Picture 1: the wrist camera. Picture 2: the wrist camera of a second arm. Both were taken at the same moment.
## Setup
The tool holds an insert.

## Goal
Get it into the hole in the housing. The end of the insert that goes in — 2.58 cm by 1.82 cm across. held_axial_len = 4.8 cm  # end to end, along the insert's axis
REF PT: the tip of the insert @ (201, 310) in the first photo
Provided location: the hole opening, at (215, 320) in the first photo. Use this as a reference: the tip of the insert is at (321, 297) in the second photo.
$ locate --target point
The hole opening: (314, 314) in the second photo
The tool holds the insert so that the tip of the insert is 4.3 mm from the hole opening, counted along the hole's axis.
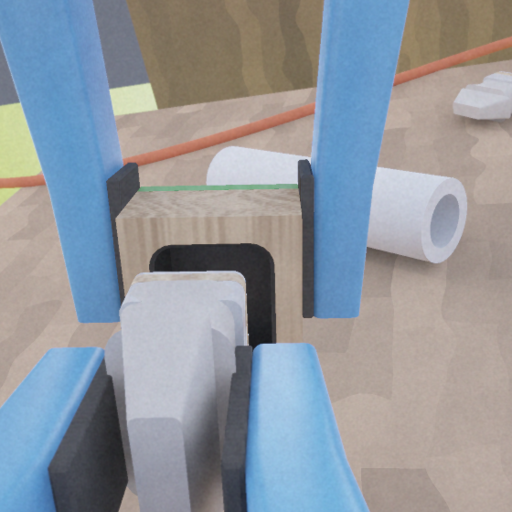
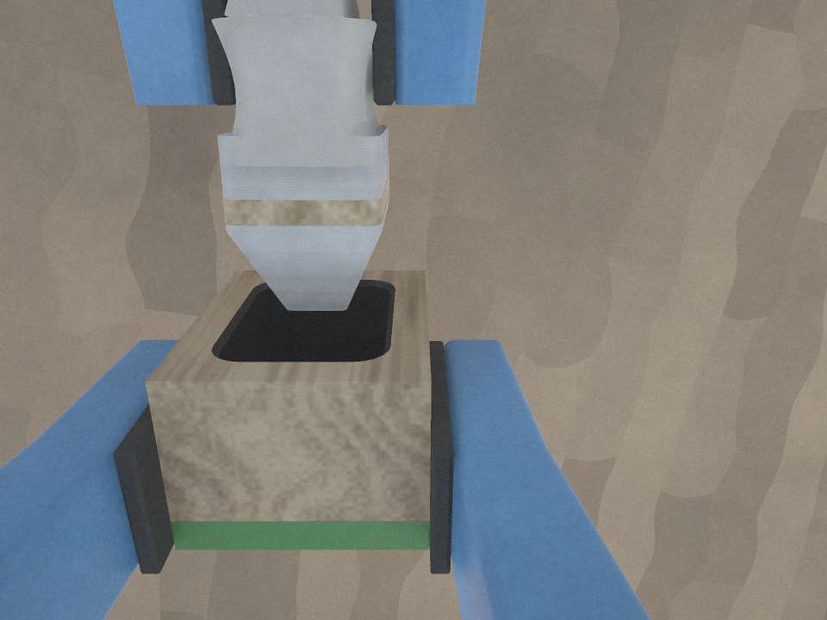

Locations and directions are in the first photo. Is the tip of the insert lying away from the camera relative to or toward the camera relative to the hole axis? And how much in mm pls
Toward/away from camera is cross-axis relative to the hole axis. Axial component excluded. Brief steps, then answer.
The first photo: tip at (201, 310), hole at (215, 320)
The second photo: tip at (321, 297), hole at (314, 314)
Let g be the gap along the axis, d the offset away from the first photo's camera, and s the offset to the right in the first photo
s ≈ -2.9 mm
In the first photo it looks -1.4 mm out along the axis: 0.42 g + 0.91 d + 0.02 s = -1.4
In the second photo it looks 2.3 mm out along the axis: 0.93 g + 0.34 d + 0.16 s = 2.3
Solving: g = 4.2 mm, d = -3.4 mm
=> Toward, 3.4 mm
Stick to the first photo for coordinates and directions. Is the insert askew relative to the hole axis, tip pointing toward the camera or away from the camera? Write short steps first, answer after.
If it were straight, the insert would be seen about 24° from end-on
It's seen about 27° from end-on
Its tail end leans 27 - 24 = 3° away from the camera, so its tip points toward the camera
=> Toward
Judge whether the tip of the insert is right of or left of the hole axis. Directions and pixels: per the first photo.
Left
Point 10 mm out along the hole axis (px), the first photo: (210, 343)
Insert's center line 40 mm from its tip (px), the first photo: (170, 445)
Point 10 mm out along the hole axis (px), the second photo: (309, 249)
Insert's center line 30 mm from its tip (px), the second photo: (311, 68)
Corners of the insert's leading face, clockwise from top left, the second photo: (300, 285), (354, 285), (346, 310), (285, 310)
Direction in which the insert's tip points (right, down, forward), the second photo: [0.00, 0.95, 0.33]
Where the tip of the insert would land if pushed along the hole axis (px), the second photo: (323, 325)
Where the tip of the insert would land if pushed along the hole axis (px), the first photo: (204, 301)
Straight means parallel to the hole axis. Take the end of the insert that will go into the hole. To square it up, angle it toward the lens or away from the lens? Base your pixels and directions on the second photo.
Away from the lens
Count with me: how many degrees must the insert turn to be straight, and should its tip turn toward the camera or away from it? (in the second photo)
3 degrees, away from the camera.
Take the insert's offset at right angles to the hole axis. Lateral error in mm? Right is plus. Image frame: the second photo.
1.3 mm
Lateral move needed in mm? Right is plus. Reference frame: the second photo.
-1.3 mm
